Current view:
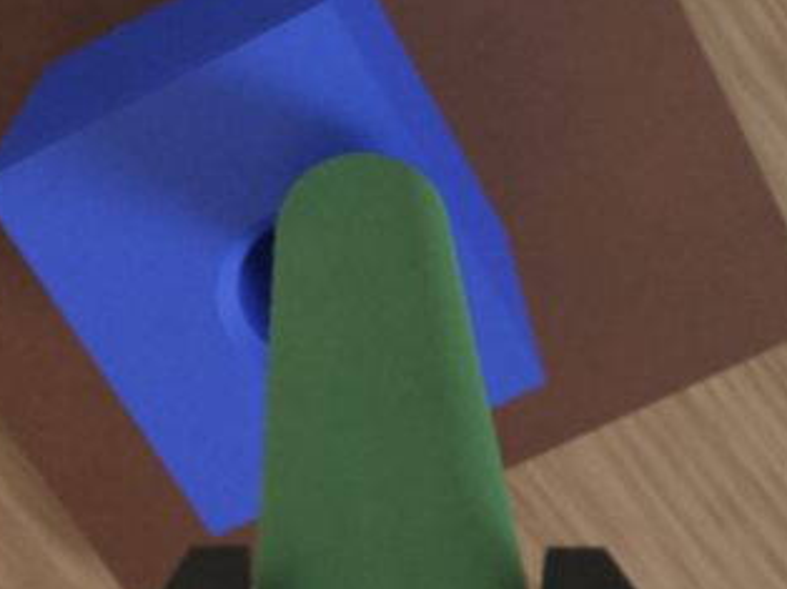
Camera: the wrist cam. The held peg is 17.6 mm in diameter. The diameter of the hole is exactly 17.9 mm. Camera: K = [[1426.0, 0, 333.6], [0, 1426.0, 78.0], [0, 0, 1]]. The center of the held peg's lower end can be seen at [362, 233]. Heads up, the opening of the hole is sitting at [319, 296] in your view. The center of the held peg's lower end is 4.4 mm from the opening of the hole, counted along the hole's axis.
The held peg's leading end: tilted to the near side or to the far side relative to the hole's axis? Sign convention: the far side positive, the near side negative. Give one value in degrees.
0
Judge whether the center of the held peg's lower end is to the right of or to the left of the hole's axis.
Right
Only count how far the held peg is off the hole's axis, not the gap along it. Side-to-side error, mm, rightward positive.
4.5 mm
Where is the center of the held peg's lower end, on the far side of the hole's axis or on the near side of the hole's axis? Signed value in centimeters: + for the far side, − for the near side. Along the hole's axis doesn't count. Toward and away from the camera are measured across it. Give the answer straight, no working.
-0.94
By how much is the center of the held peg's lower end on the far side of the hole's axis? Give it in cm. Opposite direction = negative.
-0.94
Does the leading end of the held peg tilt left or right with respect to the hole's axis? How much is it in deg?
Left, 1°
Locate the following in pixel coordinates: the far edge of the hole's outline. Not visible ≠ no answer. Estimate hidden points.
[320, 370]
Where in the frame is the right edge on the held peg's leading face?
[449, 232]
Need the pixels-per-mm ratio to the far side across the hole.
8.4
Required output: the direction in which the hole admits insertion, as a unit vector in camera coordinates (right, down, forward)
[0.00, -0.32, 0.95]
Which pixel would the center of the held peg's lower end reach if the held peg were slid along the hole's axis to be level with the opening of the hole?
[361, 215]
